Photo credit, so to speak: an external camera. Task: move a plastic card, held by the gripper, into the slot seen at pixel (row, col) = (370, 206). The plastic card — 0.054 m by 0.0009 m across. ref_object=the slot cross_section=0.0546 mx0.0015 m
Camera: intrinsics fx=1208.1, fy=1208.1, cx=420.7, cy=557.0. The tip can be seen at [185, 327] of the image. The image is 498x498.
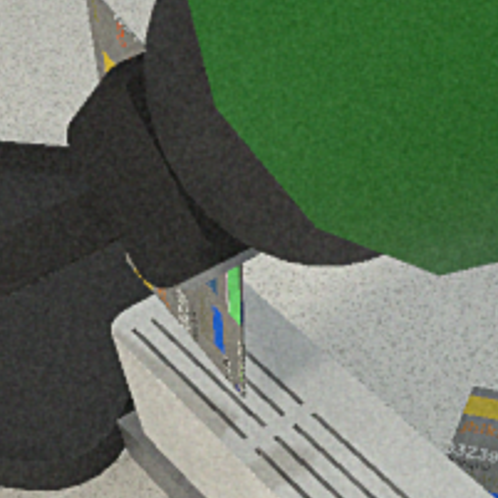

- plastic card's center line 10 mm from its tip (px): [182, 303]
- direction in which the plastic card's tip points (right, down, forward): [-0.11, 0.45, 0.89]
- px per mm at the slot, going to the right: 3.8
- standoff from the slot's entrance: 11 mm
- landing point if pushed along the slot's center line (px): [192, 358]
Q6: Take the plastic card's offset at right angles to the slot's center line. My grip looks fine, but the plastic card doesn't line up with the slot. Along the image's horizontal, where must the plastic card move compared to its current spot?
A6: To the right of it.
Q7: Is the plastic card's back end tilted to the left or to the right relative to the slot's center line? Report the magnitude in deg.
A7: right, 5°
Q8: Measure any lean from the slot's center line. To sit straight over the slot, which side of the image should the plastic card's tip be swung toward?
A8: Right
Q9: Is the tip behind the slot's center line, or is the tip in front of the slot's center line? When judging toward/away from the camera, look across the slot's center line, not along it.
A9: behind
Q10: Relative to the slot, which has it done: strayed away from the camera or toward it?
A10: away
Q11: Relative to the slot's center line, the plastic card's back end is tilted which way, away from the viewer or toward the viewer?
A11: toward
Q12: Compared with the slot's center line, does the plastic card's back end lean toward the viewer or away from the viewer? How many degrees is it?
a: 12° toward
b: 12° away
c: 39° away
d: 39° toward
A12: a
